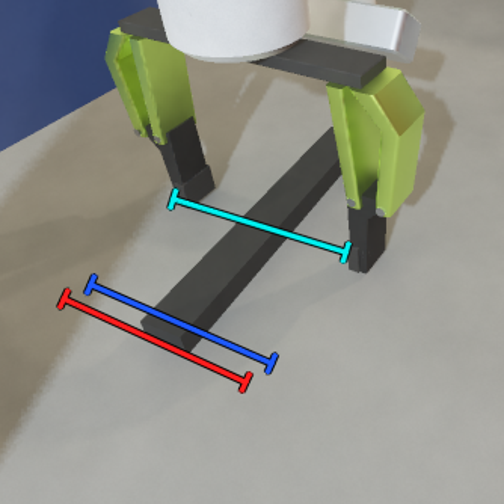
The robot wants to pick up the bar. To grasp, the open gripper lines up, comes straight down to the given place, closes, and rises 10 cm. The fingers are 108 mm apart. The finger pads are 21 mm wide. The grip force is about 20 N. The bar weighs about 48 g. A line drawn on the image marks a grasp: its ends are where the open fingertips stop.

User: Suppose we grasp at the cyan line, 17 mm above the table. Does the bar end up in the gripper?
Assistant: No
